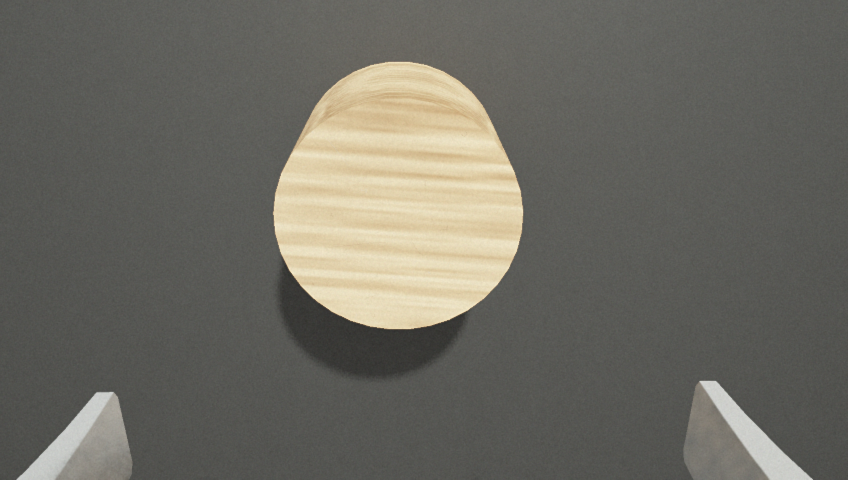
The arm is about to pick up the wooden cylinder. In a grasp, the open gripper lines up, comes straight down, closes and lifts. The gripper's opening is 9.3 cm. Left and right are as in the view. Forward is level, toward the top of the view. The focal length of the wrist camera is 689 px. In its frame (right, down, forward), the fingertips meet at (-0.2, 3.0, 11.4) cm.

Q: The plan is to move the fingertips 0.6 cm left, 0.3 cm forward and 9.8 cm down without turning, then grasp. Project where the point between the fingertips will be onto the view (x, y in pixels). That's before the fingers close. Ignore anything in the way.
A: (386, 196)

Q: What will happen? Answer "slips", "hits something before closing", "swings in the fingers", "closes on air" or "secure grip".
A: secure grip

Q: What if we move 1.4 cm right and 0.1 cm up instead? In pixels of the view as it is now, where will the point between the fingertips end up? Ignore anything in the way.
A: (492, 424)

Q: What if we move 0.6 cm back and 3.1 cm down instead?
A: (408, 351)

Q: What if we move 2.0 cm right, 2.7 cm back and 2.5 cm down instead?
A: (505, 447)

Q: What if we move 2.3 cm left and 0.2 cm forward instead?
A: (270, 415)

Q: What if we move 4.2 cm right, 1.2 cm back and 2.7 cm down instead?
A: (611, 383)

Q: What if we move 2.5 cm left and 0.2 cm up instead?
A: (253, 436)
